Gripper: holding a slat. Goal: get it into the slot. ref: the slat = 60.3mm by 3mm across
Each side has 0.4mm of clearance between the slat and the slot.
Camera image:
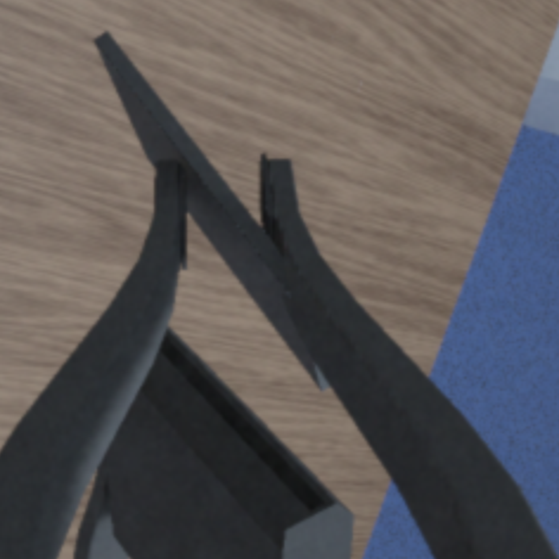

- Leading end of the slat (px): (235, 263)
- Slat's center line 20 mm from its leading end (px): (219, 221)
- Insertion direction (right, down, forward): [0.01, 0.87, 0.50]
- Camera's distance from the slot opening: 24.3 cm
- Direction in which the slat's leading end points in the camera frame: [0.16, 0.46, 0.87]
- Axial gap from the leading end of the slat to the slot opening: 33.8 mm
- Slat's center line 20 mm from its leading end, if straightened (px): (235, 175)
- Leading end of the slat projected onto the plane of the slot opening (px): (234, 397)
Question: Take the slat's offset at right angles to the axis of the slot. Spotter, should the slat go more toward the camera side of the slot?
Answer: Yes
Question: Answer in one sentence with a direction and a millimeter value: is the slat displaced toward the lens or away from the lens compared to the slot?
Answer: It is displaced 4.0 mm away from the lens.
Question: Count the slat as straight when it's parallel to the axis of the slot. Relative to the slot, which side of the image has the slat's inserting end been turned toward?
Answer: Right
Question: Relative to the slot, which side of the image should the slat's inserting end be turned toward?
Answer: Left
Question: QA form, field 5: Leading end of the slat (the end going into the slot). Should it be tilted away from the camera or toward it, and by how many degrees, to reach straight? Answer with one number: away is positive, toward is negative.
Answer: -32.3°
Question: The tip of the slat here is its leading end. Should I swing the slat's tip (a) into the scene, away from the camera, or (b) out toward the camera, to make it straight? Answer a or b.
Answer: b
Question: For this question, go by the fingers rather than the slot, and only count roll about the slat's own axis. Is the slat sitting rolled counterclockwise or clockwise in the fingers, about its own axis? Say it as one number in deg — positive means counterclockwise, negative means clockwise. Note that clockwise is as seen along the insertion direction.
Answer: 32.4
